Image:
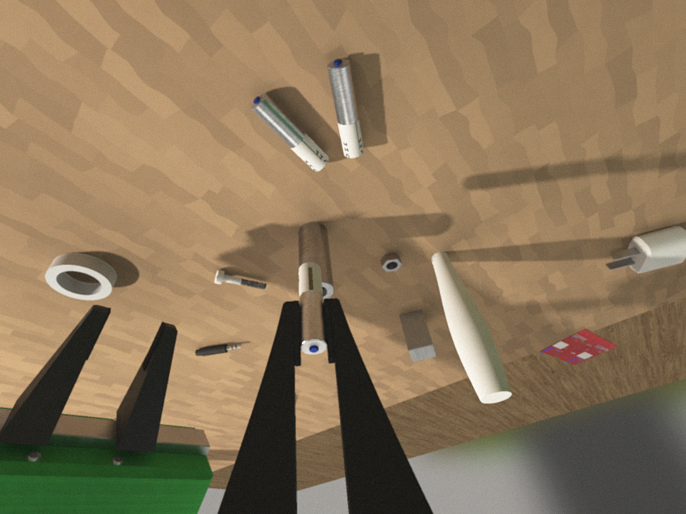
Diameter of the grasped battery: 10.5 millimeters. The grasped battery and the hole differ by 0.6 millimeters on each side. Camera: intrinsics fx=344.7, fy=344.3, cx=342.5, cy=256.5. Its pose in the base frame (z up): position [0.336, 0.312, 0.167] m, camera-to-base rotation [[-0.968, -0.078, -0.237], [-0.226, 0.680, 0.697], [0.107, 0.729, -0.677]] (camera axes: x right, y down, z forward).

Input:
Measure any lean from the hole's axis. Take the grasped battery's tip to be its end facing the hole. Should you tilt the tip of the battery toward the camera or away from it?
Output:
toward
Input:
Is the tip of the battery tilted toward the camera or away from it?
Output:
away
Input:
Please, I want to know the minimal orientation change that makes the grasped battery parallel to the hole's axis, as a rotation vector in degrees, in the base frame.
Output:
[-6, -1, 0]
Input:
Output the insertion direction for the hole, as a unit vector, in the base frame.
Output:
[0.00, 0.00, -1.00]
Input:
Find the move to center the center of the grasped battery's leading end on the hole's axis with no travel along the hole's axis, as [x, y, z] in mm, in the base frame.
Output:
[-9.0, 28.3, 0.0]
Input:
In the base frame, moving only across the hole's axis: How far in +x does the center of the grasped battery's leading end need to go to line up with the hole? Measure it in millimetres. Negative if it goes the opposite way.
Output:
-9
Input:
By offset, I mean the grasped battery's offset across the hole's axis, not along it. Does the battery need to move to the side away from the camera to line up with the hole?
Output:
Yes
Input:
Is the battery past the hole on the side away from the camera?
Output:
No
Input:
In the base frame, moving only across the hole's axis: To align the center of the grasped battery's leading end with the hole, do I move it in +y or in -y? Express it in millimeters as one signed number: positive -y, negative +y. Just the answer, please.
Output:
-28
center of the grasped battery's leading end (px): [309, 269]
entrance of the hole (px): [317, 292]
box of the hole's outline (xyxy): [306, 285, 327, 298]
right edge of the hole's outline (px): [327, 291]
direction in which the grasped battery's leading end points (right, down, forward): [-0.11, -0.66, 0.75]
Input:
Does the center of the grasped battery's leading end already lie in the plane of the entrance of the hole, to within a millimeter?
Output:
no
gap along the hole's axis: 8 mm
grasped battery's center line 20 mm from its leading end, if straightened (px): [311, 303]
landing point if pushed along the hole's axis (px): [309, 256]
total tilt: 5.6°
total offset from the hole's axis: 30 mm
